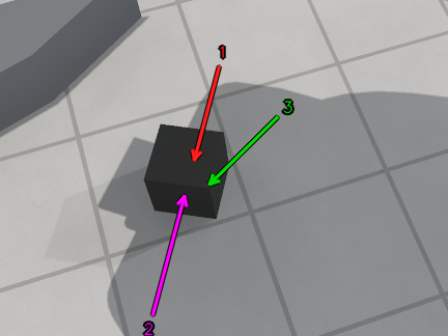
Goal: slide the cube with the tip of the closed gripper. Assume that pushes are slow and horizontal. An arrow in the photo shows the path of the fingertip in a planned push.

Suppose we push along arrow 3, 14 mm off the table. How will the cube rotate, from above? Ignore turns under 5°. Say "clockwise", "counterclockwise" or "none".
clockwise
